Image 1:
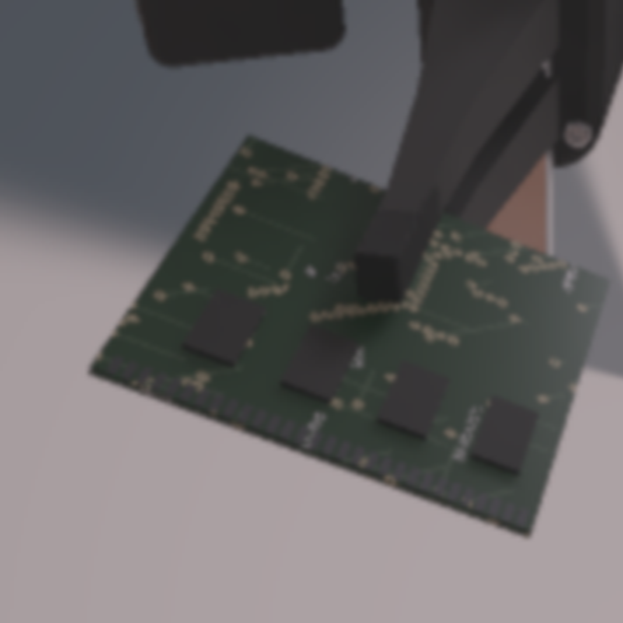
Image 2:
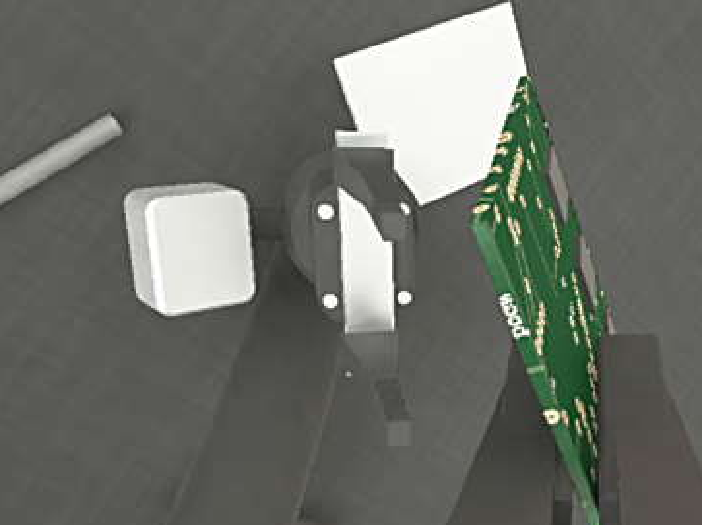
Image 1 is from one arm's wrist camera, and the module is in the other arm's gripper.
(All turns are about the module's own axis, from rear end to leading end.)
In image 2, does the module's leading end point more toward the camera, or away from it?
Away
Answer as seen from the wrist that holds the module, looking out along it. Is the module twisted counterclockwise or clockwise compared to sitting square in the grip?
Counterclockwise
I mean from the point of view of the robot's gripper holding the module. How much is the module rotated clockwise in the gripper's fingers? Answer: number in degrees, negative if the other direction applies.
-17
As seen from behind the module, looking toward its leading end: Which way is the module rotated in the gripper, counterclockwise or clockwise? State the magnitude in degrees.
17° counterclockwise
